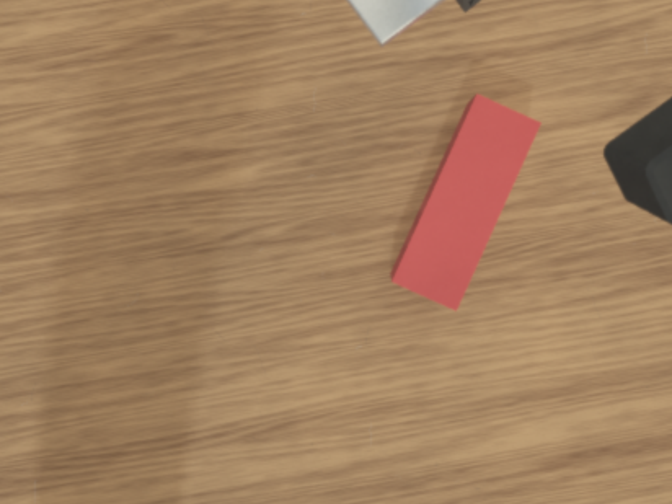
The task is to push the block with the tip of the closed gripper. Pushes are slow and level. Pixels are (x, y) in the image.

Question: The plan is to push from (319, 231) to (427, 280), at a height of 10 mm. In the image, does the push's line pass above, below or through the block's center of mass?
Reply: Below it

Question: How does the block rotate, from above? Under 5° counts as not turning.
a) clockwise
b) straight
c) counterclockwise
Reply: c
